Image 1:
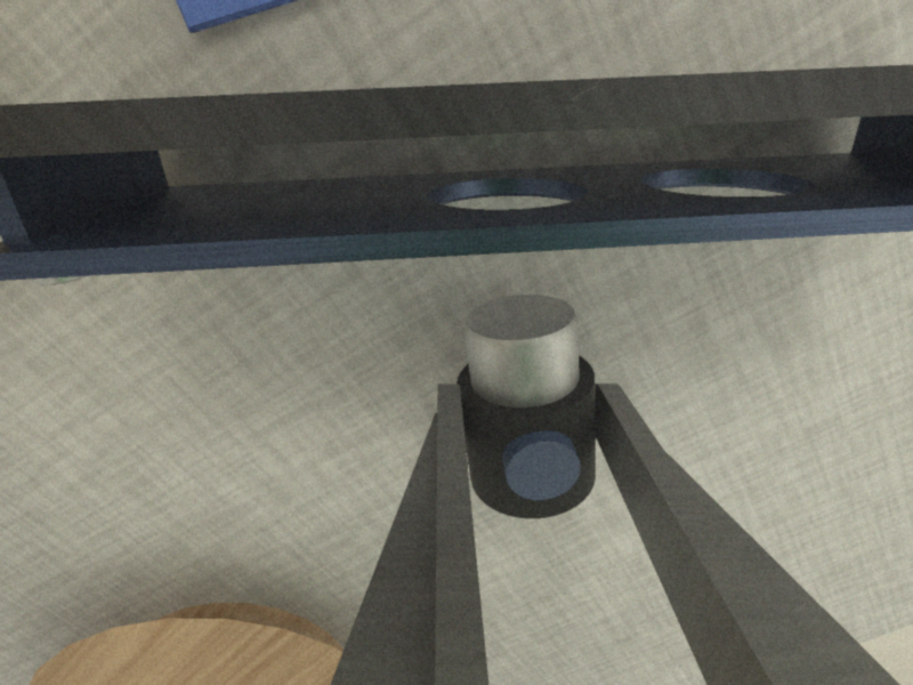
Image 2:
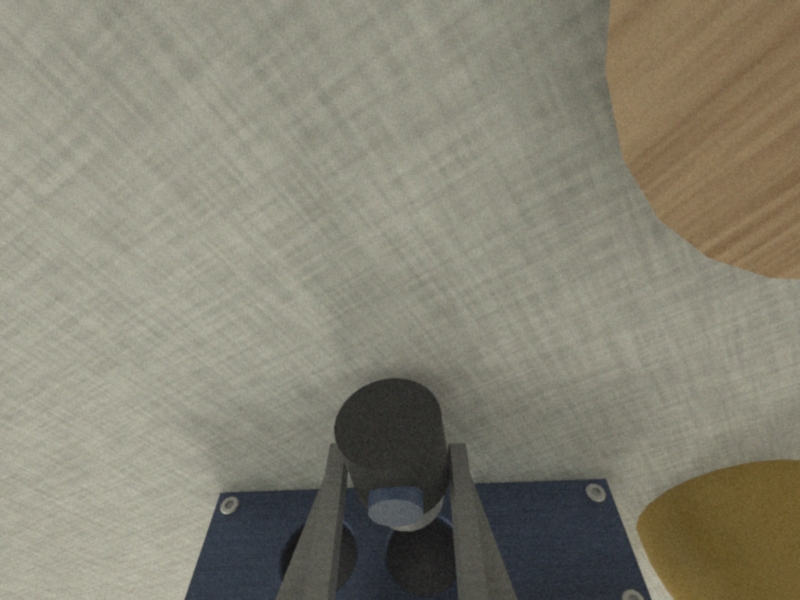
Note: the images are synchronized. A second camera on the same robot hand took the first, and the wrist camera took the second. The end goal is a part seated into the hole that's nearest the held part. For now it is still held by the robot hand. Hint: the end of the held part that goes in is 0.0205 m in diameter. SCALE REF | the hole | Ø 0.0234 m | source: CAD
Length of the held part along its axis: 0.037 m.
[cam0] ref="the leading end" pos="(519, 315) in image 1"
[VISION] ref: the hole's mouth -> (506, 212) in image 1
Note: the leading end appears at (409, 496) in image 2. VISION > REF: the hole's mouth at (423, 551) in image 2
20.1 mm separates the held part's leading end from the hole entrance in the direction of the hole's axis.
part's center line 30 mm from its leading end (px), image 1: (529, 447)
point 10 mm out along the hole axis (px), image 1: (506, 275)
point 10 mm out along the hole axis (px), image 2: (422, 536)
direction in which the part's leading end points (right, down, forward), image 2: [0.15, 0.78, 0.61]
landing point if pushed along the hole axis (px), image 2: (412, 529)
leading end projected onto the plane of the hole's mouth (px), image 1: (520, 202)
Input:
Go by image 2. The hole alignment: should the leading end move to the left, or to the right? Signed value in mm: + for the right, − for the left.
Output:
3
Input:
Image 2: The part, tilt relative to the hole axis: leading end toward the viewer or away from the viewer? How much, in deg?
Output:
0°
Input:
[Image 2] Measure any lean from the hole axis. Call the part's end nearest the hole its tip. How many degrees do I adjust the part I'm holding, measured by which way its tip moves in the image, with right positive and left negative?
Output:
-5°
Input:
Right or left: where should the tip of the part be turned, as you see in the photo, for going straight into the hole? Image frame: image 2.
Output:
left
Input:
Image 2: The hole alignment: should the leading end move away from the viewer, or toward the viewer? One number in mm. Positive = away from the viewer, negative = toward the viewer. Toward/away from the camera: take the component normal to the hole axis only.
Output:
-7
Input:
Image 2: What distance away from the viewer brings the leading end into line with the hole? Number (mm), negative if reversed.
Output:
-7
